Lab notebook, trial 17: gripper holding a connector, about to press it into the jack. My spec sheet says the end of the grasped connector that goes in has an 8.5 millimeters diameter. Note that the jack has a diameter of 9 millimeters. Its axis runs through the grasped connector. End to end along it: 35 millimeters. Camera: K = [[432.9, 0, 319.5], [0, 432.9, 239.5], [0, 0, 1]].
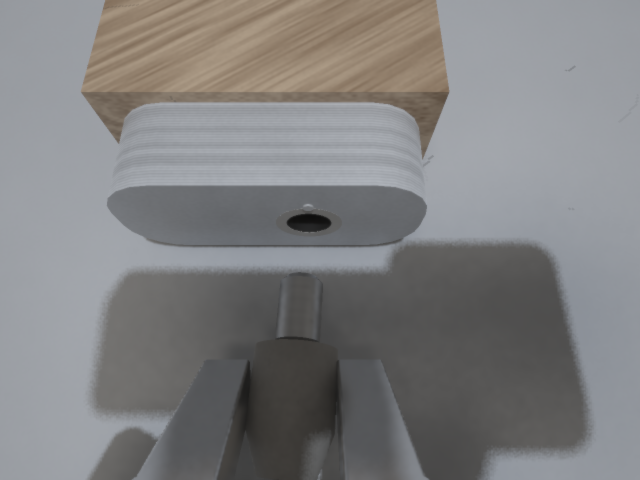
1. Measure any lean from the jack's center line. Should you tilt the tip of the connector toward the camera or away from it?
toward
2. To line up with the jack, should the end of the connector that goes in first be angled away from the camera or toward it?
toward
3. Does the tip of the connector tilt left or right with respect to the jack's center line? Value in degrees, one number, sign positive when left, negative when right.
-3.3
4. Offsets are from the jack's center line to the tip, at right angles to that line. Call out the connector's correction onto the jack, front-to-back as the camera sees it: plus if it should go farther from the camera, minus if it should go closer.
-4.0 mm
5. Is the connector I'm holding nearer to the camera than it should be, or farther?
It's farther than it should be.
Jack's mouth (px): [309, 223]
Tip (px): [302, 277]
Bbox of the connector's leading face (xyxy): [287, 272, 316, 282]
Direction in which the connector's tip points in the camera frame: [0.06, -0.90, 0.43]
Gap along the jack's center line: 10.1 mm
